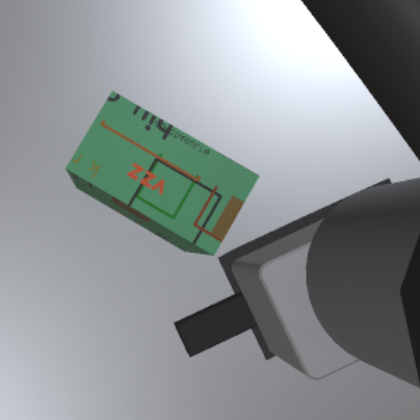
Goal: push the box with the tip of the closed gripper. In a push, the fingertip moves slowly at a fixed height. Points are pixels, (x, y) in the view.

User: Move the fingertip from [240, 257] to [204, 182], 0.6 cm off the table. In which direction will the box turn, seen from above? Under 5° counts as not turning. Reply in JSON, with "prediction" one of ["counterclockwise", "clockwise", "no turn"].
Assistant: {"prediction": "counterclockwise"}
